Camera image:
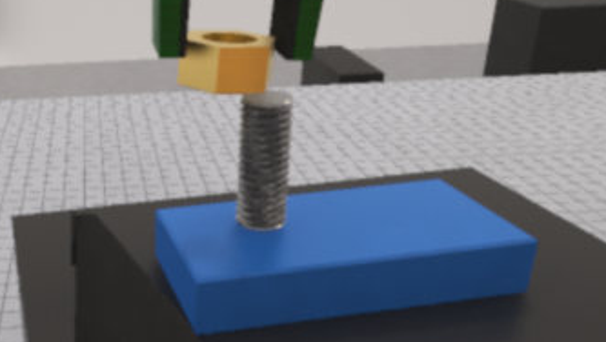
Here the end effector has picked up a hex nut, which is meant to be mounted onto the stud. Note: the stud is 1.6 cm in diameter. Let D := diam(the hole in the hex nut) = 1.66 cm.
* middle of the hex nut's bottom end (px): (224, 83)
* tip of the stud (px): (267, 96)
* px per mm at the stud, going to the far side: 0.9
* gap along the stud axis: 3.7 mm
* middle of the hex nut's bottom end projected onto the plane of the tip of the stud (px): (224, 95)
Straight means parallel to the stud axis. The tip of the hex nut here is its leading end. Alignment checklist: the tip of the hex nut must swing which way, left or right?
right
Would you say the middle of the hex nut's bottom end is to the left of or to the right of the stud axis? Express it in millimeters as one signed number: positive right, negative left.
-12.6
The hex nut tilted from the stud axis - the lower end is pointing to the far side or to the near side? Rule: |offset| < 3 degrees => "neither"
neither
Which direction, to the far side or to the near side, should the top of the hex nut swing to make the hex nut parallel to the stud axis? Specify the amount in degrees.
near side, 1 degree
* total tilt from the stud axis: 4 degrees
